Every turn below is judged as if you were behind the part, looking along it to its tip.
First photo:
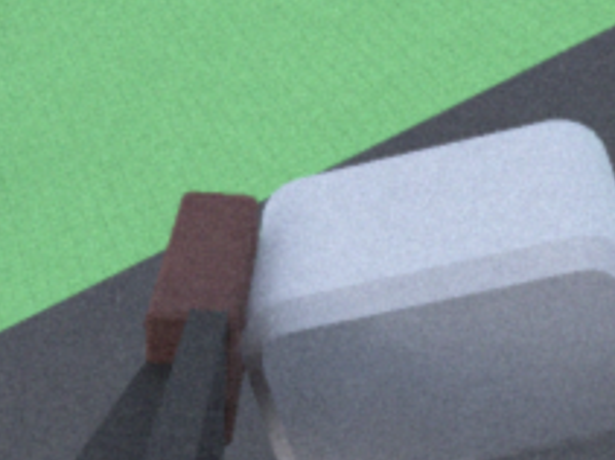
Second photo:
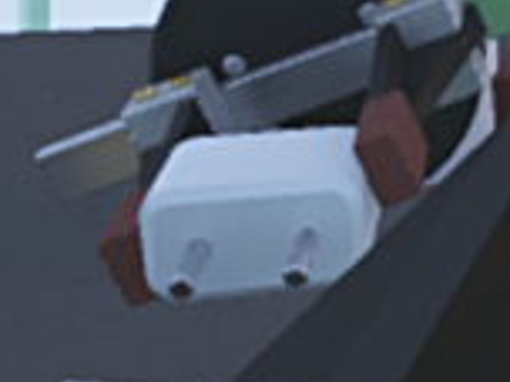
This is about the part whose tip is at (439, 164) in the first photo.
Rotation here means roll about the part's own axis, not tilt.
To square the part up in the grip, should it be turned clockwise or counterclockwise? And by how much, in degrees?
clockwise, 18 degrees
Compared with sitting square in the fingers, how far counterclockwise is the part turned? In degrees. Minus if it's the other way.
18
